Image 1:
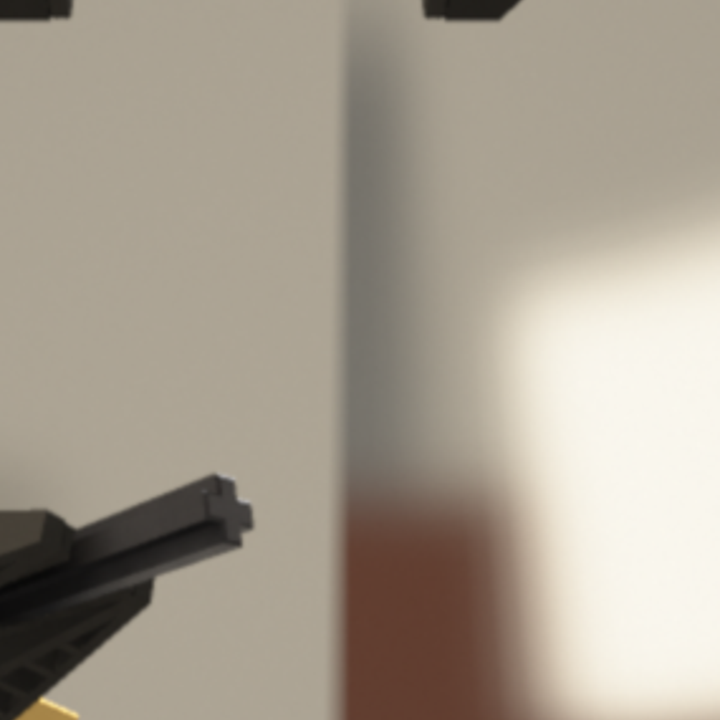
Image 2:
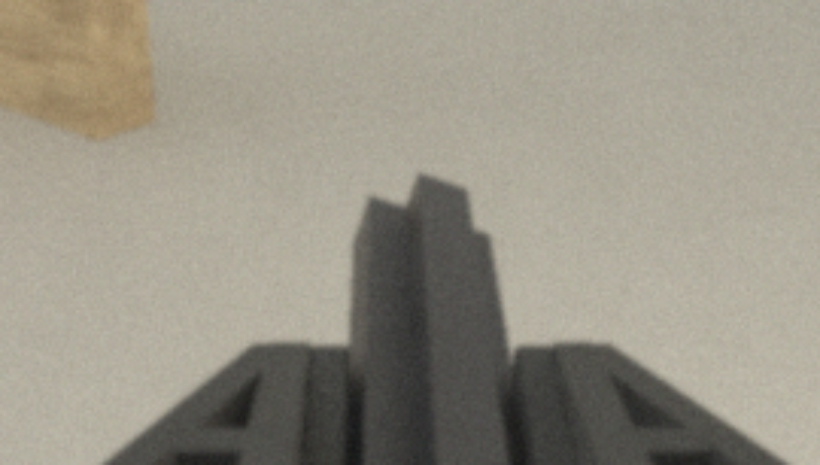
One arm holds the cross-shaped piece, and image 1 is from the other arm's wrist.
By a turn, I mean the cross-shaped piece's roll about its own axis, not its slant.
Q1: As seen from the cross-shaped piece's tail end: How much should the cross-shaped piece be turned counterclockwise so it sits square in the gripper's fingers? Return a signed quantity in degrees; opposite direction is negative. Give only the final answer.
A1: 19

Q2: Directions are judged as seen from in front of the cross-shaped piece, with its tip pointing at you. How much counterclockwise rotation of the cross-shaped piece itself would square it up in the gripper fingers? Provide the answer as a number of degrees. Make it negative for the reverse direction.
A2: -19
